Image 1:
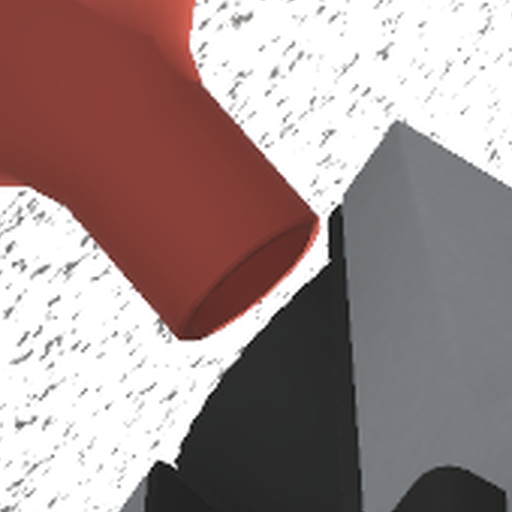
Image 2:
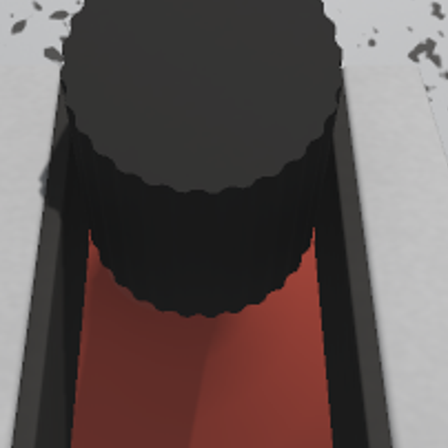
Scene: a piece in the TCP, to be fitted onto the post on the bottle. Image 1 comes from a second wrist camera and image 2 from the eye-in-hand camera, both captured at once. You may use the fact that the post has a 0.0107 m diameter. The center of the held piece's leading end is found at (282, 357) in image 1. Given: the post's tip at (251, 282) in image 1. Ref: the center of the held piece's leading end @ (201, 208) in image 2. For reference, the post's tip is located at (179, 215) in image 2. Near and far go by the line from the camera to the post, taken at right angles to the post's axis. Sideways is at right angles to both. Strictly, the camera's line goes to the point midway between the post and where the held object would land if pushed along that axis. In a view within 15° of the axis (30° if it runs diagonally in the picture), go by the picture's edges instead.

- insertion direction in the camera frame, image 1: [-0.64, -0.74, 0.20]
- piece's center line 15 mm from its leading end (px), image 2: (201, 129)
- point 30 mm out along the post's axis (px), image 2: (234, 68)
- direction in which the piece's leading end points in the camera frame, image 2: [0.00, 0.41, 0.91]
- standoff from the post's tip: 4.6 mm
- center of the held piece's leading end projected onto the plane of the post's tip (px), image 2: (194, 226)
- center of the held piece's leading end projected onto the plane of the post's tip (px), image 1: (231, 298)
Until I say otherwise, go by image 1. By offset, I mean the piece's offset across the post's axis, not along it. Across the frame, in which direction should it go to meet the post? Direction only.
right
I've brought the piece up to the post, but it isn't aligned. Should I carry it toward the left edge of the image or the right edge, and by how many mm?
The right edge, 1.5 mm
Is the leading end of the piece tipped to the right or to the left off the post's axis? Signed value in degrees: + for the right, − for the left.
-8
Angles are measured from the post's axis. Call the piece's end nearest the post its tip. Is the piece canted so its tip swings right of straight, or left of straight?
Left
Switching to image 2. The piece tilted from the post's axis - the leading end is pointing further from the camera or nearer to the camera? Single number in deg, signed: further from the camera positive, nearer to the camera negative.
-1
